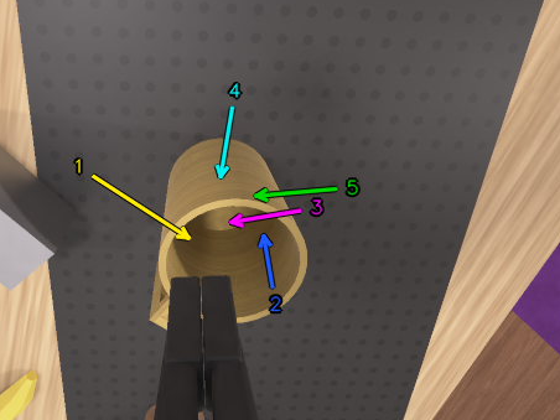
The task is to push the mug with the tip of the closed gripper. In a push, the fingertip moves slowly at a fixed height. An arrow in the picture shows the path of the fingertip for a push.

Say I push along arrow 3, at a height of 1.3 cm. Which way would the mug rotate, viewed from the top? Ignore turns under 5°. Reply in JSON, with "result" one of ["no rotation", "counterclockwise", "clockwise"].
{"result": "clockwise"}
